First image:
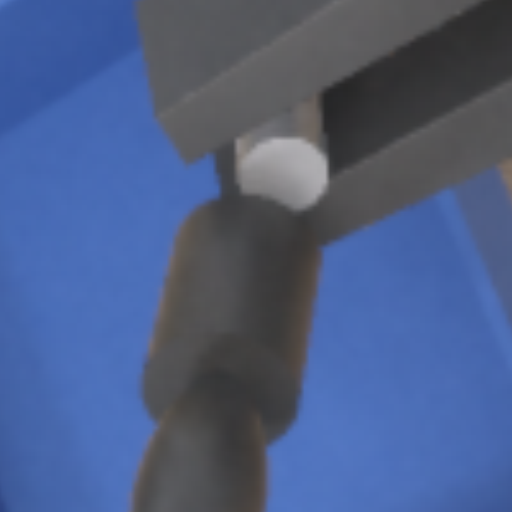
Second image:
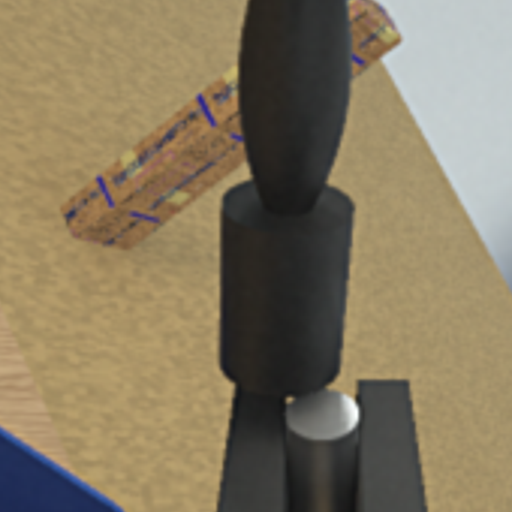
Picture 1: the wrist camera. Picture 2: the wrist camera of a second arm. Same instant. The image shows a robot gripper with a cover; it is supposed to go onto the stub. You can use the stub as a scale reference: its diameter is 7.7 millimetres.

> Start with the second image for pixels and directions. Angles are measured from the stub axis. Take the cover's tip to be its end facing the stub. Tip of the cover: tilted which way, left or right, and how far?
4° to the left

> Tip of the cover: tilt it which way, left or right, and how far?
4° to the right

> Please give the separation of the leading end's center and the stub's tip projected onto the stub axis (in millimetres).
1.6 mm

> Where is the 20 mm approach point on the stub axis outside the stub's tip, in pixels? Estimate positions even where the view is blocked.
[322, 260]

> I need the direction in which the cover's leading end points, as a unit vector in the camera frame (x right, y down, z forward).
[-0.06, 0.80, 0.59]

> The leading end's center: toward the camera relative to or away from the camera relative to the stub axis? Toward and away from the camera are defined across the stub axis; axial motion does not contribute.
away

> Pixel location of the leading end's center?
[279, 364]

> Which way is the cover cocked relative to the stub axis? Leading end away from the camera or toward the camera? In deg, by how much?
toward, 9 degrees

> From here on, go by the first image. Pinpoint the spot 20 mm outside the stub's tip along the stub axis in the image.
[297, 322]

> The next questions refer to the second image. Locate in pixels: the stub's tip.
[322, 413]

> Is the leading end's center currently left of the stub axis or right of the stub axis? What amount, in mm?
left, 4.4 mm

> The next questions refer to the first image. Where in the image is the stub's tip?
[283, 176]

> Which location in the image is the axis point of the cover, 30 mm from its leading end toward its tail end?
[201, 488]

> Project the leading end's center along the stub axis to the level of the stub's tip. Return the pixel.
[246, 243]

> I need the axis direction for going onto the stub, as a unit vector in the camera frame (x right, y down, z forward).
[-0.01, -0.76, 0.65]

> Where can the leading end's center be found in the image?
[247, 255]

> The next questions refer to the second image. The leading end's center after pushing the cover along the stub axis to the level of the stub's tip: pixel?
[280, 375]

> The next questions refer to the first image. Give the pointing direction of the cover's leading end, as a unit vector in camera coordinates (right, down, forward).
[0.16, -0.76, 0.63]

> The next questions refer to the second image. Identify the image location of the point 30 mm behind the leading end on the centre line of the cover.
[293, 93]

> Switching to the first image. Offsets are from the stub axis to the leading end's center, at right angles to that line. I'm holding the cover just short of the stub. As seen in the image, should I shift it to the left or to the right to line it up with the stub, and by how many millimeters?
To the right, 3.7 mm

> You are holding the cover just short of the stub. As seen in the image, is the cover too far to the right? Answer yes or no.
No
